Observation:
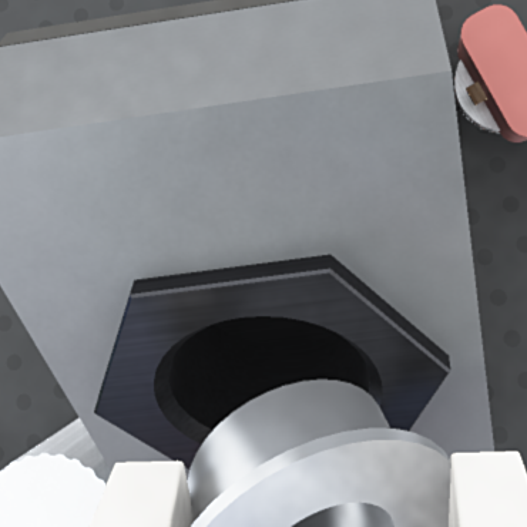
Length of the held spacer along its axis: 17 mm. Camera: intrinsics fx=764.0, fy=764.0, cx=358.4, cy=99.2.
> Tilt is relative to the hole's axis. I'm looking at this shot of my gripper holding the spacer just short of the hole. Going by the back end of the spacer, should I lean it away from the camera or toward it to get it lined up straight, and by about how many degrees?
Away from the camera, 8°
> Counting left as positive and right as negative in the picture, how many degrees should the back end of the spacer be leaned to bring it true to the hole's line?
20°
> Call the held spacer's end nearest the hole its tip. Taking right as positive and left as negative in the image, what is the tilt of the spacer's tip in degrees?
-20°
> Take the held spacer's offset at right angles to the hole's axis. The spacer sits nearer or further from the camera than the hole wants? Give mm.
Further, 5.8 mm.
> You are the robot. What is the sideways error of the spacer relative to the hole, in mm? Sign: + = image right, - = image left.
+4.2 mm
